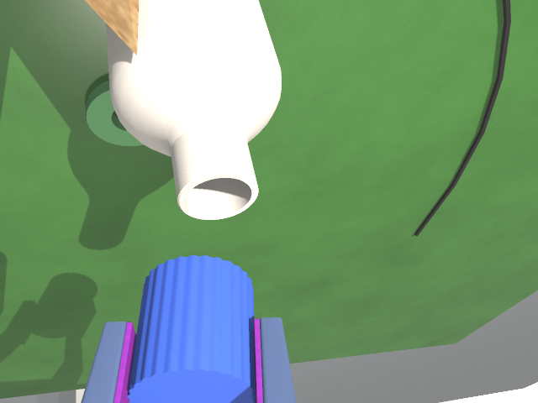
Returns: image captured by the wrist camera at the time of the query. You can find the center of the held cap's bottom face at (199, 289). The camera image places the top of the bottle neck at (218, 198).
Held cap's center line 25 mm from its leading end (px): (194, 378)
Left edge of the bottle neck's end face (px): (179, 204)
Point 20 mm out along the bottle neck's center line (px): (230, 260)
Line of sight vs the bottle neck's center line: 56°
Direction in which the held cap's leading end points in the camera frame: [-0.05, -0.71, 0.70]
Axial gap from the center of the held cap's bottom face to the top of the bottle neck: 23.4 mm
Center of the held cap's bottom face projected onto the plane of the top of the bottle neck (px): (188, 216)

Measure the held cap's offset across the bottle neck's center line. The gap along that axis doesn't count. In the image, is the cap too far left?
Yes

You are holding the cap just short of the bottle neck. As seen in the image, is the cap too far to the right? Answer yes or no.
No

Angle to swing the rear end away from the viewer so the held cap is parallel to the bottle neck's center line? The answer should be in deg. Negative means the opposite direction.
11

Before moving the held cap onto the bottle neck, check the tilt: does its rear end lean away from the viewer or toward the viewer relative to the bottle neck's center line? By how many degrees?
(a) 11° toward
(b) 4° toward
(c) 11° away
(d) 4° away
a

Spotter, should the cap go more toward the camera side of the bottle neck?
Yes

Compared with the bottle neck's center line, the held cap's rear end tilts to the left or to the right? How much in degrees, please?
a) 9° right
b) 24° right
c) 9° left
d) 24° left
c
